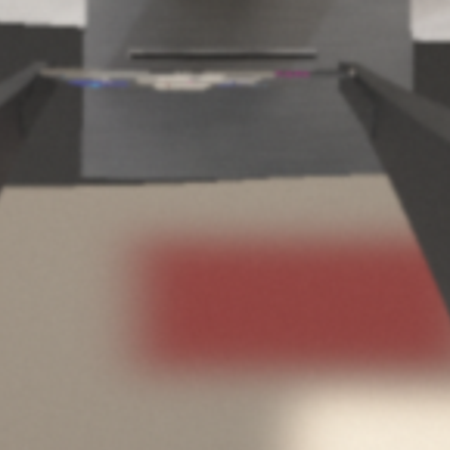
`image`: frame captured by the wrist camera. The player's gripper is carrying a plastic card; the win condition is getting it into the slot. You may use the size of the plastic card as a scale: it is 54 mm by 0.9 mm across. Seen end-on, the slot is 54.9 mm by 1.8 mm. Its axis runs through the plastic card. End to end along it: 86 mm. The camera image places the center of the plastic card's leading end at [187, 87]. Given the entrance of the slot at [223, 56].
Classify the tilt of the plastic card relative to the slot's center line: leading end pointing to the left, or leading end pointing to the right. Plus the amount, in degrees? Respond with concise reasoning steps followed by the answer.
Leading end at [187, 87]
50 mm back along its center line: [192, 81]
If it were straight, that would be at [187, 83]
The difference has a component of 5.5 px to the right
At about 4.55 px/mm, that's 5.5 / 4.55 = 1.2 mm
Its back end leans asin(1.2 / 50) = 1° that way, so its leading end points to the left
Answer: Left, 1°

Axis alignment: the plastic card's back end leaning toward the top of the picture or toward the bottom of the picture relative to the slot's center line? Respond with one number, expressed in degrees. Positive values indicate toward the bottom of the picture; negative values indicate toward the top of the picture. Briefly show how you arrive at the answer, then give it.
Leading end at [187, 87]
50 mm back along its center line: [192, 81]
If it were straight, that would be at [187, 83]
The difference has a component of 2.5 px toward the top of the picture
At about 4.53 px/mm, that's 2.5 / 4.53 = 0.6 mm
Its back end leans asin(0.6 / 50) = 1° that way, so its leading end points toward the bottom of the picture
Answer: -1

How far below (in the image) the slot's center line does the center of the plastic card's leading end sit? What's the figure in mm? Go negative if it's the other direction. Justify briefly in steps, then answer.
Leading end at [187, 87], slot at [223, 56]
Gap along the axis ≈ 1.9 mm
Pushed straight in, it lands at [187, 87]
Its miss has a component of 31.2 px toward the bottom of the picture
Scale that way ≈ 3.4 px/mm
Offset = 31.2 / 3.4 = 9.2 mm
Answer: +9.2

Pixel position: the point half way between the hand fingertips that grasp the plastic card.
[197, 76]
